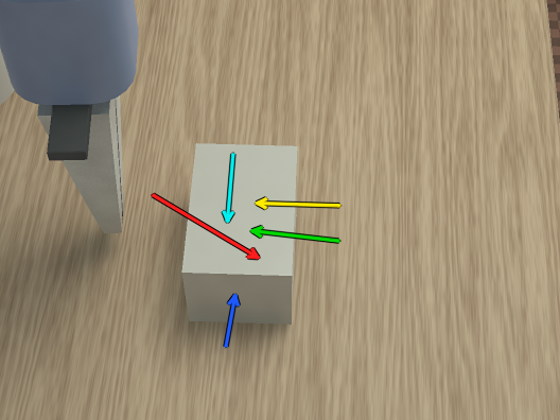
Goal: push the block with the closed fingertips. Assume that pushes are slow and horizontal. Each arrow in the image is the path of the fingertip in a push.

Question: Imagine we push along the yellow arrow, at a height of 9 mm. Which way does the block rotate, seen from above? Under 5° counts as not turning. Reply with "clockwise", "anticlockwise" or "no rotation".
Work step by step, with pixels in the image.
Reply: The push goes from [339, 205] to [257, 203].
In the image, it goes mostly left.
The center of mass is at [243, 233]. Projected to the push's height, it's at [244, 248].
The push's line passes above the center of mass.
Pushing left, above the center of mass, turns it counterclockwise.
Answer: anticlockwise
